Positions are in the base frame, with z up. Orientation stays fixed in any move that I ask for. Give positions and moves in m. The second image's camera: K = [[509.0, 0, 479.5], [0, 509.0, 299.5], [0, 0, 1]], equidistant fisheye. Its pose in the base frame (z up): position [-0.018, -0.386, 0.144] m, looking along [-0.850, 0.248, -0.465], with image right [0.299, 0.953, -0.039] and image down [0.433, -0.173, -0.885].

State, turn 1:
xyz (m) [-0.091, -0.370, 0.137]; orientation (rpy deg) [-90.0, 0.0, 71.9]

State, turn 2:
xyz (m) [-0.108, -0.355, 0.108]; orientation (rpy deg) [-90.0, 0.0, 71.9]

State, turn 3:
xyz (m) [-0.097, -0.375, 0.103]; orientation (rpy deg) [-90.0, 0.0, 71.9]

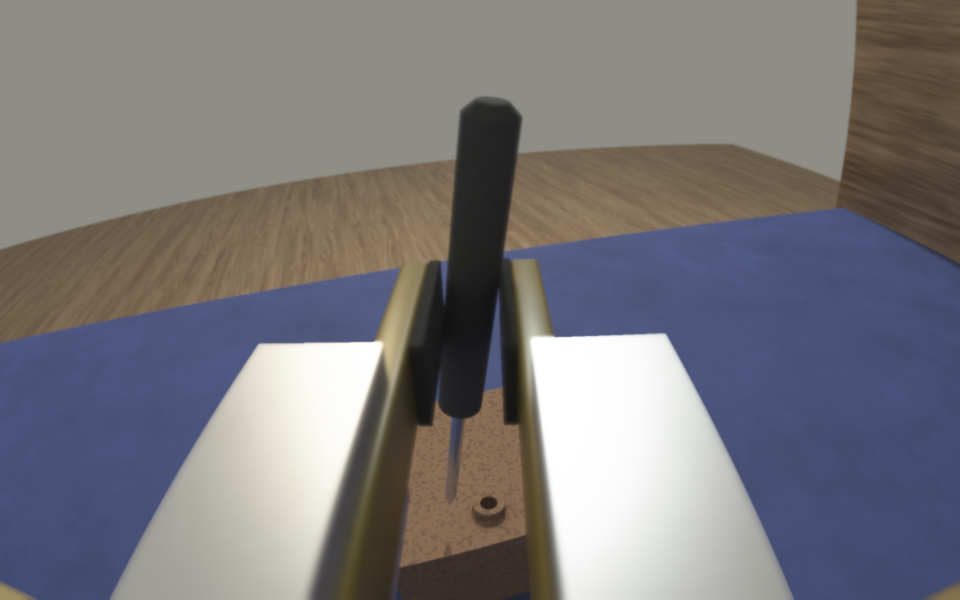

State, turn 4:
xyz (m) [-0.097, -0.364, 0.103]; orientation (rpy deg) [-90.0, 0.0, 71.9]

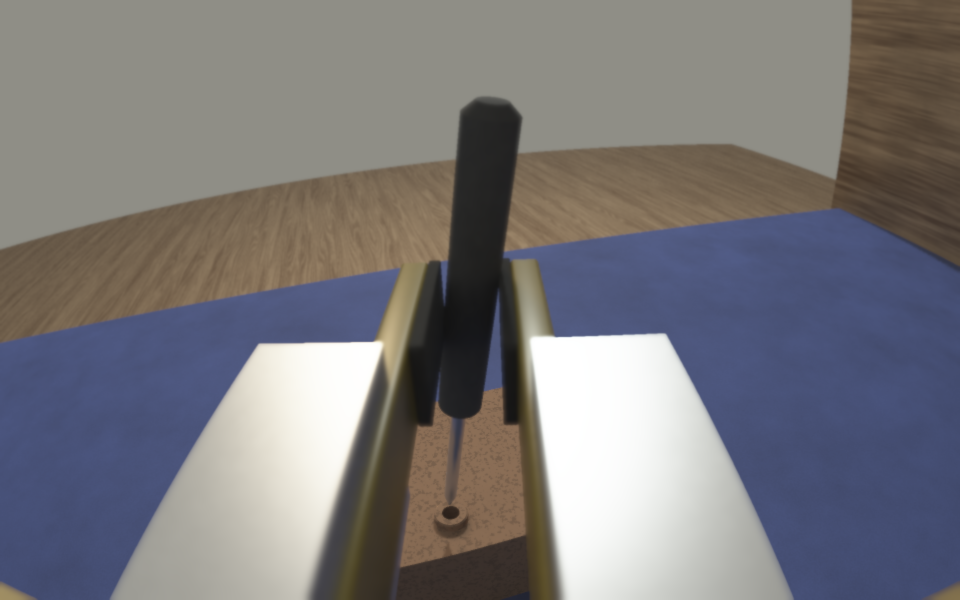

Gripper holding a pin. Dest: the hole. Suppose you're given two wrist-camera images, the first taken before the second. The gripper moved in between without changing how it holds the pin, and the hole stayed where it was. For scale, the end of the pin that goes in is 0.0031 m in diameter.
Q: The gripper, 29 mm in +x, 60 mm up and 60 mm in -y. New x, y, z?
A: [-0.068, -0.424, 0.163]

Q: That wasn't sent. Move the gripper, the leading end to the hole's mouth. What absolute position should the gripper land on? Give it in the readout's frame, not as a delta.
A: [-0.098, -0.364, 0.098]

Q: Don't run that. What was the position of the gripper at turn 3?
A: [-0.097, -0.375, 0.103]
